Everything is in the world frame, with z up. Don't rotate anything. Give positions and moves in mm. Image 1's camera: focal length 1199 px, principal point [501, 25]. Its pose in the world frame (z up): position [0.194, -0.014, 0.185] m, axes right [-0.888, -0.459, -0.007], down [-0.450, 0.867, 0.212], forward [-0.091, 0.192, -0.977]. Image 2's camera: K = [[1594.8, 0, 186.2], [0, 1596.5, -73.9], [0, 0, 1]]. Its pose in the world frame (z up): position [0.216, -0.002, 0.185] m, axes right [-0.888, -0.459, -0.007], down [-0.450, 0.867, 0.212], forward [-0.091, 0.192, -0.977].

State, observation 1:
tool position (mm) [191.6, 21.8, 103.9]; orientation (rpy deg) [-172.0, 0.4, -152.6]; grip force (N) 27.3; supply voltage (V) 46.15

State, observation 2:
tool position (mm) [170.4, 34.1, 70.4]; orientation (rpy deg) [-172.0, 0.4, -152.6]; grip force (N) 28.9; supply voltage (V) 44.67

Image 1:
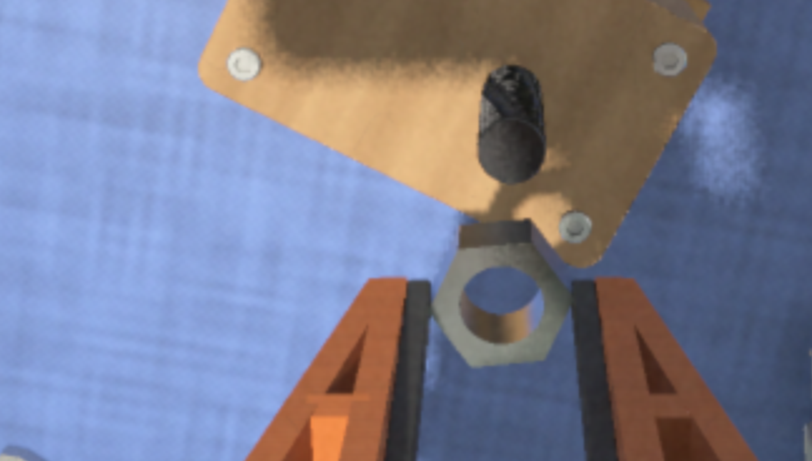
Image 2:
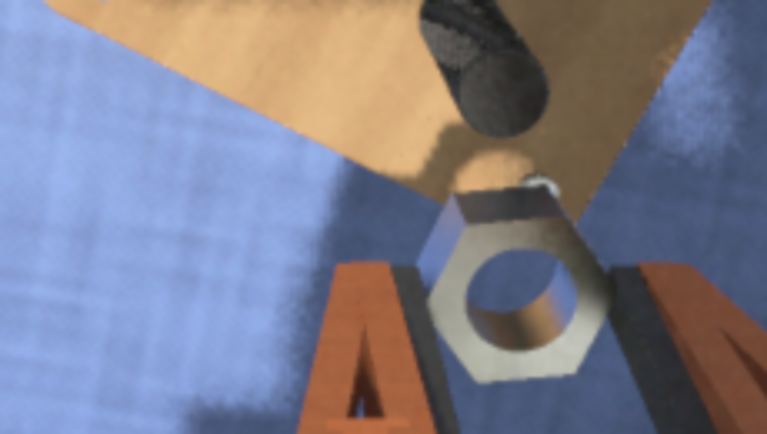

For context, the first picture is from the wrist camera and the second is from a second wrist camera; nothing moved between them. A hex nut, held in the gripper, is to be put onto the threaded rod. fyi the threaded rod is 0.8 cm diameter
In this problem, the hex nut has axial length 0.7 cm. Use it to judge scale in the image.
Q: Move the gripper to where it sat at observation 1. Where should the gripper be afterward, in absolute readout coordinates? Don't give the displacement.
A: [191.6, 21.8, 103.9]
